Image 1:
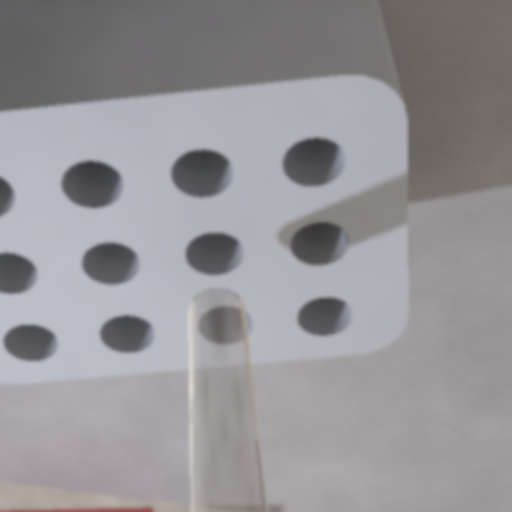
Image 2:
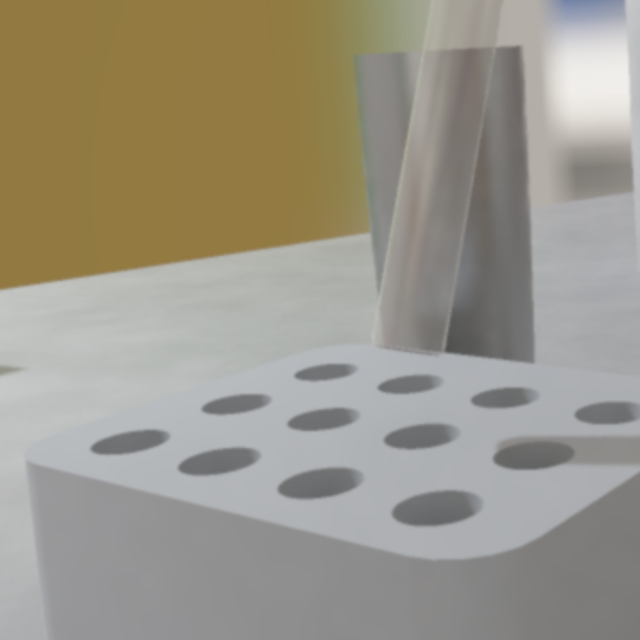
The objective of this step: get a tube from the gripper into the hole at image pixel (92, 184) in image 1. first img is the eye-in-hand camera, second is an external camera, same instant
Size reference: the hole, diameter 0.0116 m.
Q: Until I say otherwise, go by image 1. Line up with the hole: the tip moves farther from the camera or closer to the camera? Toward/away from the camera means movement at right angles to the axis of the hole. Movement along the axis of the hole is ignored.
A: Closer
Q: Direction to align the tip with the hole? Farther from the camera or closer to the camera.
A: Closer
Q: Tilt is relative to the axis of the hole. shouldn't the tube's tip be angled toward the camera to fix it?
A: yes
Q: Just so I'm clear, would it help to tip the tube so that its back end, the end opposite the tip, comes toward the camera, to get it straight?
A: No
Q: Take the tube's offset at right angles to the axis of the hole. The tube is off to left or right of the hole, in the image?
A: Right
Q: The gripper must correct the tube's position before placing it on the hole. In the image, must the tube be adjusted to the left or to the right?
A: To the left
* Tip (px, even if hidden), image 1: [216, 310]
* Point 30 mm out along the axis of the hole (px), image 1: [81, 301]
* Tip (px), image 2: [407, 350]
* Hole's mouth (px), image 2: [411, 384]
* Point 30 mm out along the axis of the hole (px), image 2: [398, 213]
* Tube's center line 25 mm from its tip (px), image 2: [435, 184]
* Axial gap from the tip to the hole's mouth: 14 mm
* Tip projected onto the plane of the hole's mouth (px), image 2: [414, 439]
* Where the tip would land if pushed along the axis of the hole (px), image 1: [215, 260]
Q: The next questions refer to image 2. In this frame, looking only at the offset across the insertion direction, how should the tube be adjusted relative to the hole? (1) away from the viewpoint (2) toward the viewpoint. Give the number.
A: 1
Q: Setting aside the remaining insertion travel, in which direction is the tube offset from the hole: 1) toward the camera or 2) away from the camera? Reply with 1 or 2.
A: 1
